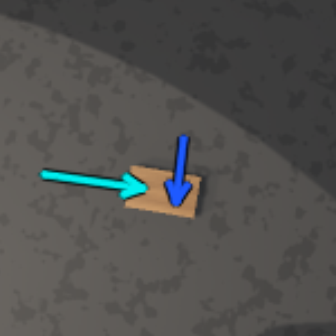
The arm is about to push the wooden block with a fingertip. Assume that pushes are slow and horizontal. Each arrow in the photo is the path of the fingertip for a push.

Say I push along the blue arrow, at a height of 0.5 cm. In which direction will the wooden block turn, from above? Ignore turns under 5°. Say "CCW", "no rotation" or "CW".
CW
